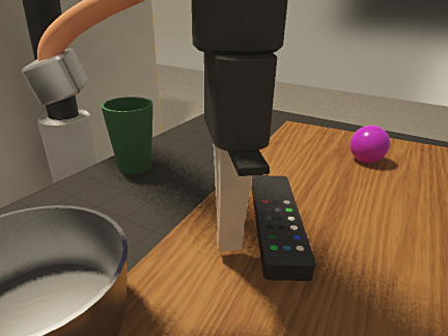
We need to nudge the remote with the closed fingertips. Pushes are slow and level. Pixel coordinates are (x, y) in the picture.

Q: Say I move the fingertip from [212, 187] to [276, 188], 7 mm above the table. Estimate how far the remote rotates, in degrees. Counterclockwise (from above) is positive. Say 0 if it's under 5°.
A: -22
